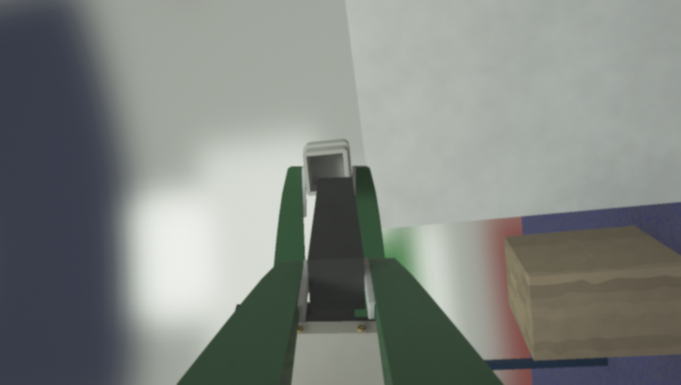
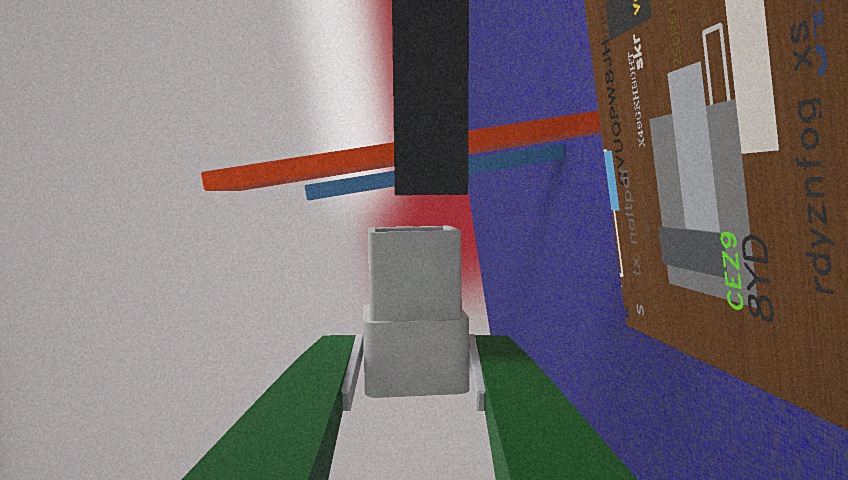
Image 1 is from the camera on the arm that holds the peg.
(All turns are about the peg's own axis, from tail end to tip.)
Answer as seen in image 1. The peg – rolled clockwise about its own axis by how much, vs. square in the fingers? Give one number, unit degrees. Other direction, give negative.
0

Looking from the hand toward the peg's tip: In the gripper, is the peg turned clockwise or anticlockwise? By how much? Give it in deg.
0°

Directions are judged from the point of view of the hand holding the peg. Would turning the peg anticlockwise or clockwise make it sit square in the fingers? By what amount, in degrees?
0°
